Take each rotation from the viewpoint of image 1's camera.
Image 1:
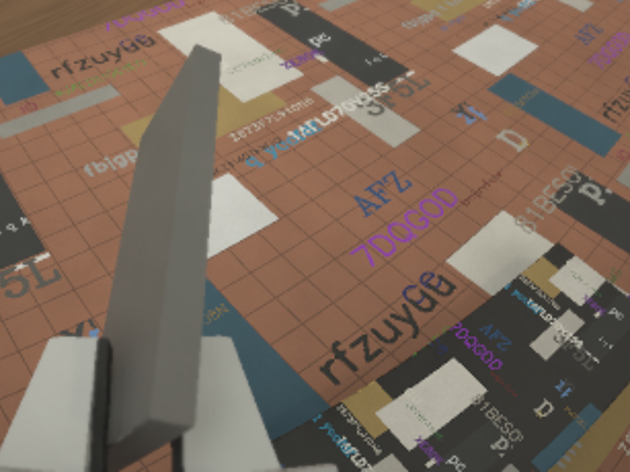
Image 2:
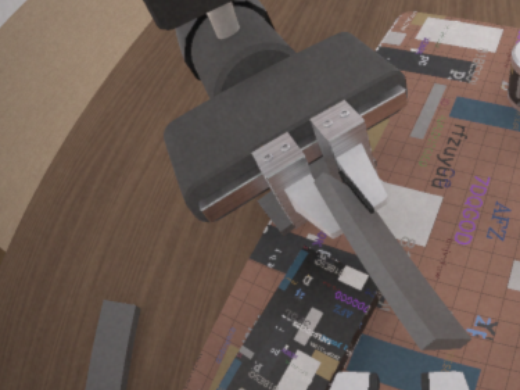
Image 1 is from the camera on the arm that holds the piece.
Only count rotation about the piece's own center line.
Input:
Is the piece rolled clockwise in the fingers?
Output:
Yes
